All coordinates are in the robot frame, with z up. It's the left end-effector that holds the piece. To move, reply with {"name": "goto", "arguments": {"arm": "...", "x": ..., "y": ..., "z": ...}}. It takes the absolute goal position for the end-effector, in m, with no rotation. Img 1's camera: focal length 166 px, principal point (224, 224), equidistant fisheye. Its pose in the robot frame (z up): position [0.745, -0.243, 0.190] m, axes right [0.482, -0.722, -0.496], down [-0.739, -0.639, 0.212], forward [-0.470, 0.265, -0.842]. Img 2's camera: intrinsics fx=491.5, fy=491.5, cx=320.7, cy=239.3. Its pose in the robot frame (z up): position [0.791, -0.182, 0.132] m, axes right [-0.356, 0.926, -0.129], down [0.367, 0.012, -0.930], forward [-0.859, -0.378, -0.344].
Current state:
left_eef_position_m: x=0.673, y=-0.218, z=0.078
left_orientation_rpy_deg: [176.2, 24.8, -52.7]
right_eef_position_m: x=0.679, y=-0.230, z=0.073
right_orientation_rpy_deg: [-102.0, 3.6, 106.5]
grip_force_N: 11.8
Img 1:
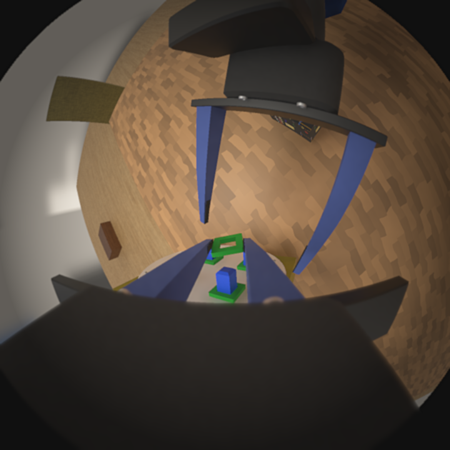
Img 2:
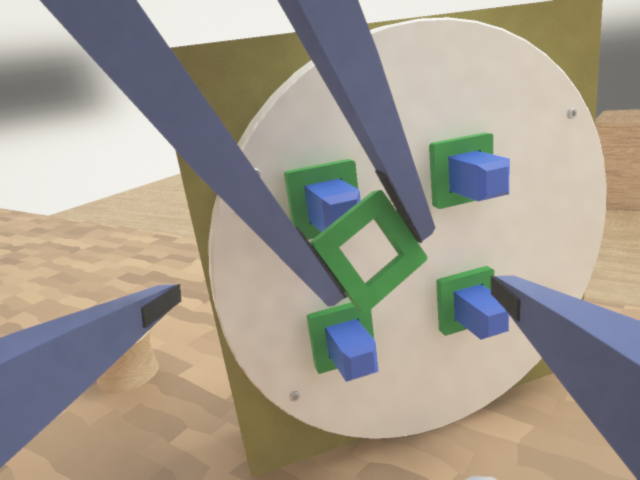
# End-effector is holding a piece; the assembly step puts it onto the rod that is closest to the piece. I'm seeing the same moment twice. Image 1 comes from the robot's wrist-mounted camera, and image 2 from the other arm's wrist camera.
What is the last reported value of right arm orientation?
[-102.0, 3.6, 106.5]

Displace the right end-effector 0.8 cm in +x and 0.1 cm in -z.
{"name": "goto", "arguments": {"arm": "right", "x": 0.687, "y": -0.230, "z": 0.072}}
